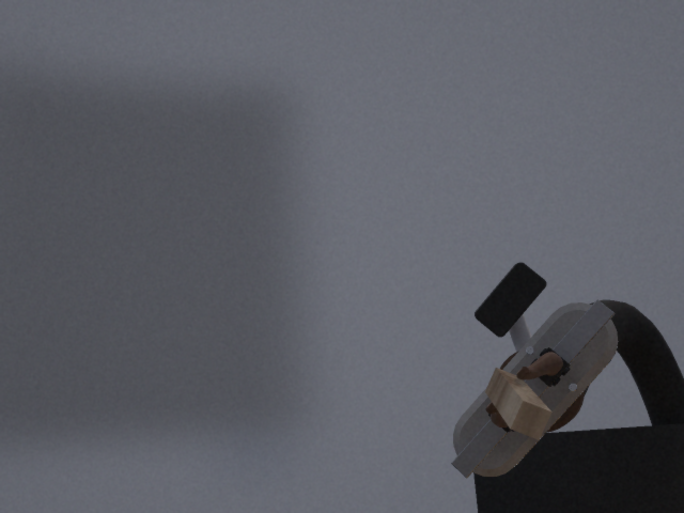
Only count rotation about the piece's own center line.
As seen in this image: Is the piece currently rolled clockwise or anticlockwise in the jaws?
Anticlockwise
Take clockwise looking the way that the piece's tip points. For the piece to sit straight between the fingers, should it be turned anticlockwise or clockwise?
Anticlockwise
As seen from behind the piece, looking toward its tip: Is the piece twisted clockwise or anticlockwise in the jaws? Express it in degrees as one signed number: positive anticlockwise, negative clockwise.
-17
